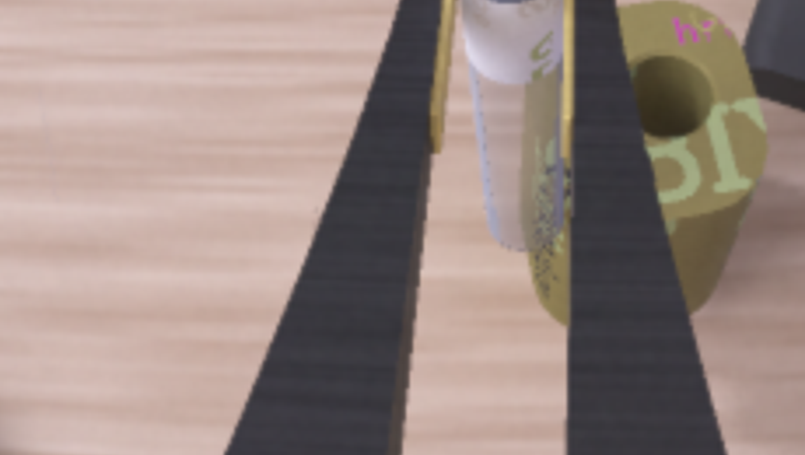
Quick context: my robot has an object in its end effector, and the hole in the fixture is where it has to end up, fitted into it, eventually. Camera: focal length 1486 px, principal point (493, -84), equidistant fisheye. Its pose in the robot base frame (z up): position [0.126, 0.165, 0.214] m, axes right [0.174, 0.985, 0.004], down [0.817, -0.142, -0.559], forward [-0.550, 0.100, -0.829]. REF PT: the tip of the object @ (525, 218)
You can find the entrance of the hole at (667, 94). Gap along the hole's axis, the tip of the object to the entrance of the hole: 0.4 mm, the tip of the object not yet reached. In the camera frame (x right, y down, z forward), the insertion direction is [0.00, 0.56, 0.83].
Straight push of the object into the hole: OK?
Not yet. Tilt the object's top 3° right, pivoting on its lower end. Shift the object 17.8 mm right and 23.8 mm farther from the camera. Then slide it straight in.

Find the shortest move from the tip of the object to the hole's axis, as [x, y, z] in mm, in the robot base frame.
[-16.2, 24.9, 0.0]

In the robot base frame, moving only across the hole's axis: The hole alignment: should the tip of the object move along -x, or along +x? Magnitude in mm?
16.2 mm -x

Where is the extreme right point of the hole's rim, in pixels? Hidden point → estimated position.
(713, 101)

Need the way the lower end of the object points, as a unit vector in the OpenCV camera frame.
[0.04, 0.56, 0.83]

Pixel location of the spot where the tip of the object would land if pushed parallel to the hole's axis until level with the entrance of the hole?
(525, 219)
